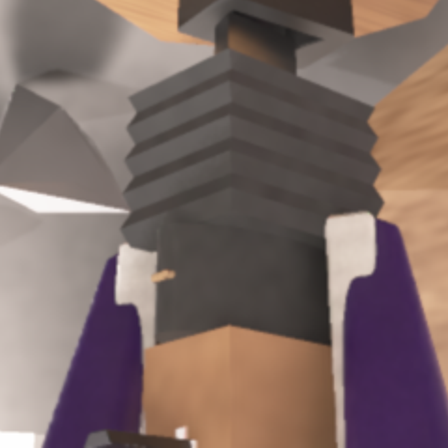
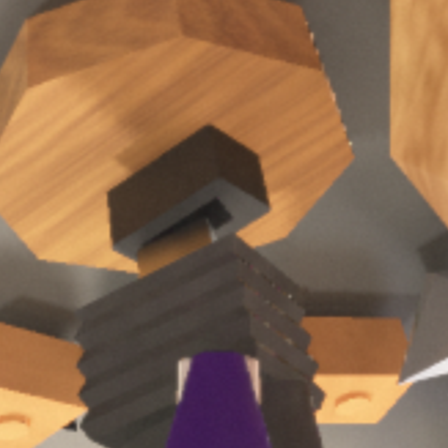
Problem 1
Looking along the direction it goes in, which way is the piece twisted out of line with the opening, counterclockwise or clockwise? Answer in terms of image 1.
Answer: It's twisted 9° clockwise out of line.
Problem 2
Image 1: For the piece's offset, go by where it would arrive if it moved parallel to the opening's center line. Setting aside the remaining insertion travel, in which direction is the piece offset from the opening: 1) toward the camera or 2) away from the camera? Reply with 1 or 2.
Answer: 1
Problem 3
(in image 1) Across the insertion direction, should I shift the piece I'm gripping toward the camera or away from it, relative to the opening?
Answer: I should shift it away from the camera.
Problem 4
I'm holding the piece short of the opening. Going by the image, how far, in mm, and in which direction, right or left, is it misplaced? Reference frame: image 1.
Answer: 2 mm, left
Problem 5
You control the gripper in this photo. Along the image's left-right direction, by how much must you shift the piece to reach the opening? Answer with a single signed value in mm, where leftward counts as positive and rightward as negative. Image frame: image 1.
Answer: -2 mm
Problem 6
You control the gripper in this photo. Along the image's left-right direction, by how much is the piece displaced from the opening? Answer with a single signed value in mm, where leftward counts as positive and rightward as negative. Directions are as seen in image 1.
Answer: +2 mm
